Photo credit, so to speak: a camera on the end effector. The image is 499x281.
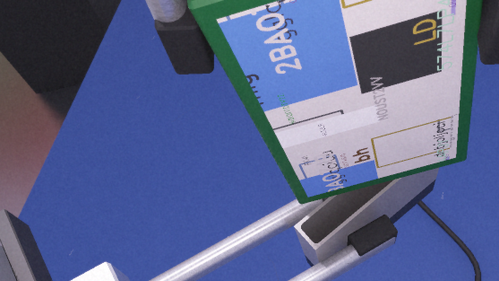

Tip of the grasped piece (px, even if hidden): (379, 173)
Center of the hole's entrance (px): (372, 182)
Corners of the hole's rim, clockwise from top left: (298, 226), (424, 122), (442, 139), (315, 245)
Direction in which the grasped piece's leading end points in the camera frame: [0.18, 0.36, 0.92]
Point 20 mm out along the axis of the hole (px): (372, 156)
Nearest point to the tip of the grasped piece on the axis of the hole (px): (372, 175)
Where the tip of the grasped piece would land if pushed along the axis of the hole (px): (379, 179)

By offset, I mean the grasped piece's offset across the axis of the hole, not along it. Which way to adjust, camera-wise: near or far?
Near.

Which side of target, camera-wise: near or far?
Far.

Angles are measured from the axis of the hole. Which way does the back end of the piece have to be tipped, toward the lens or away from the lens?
Toward the lens

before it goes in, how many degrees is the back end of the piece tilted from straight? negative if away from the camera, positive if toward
-2°

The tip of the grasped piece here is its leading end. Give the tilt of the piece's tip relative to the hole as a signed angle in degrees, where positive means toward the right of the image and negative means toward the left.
+7°

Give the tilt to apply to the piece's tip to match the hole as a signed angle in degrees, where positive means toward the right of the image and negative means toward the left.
-7°

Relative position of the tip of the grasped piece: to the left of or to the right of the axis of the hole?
Right

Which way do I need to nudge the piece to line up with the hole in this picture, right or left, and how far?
Left, 2.5 mm

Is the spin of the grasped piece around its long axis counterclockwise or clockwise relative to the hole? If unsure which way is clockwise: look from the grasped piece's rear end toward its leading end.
Clockwise

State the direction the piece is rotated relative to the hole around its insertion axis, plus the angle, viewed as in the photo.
clockwise, 28°

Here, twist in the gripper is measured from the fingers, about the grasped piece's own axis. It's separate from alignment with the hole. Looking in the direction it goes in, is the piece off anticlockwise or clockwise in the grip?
anticlockwise

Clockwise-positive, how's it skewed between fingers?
-10°
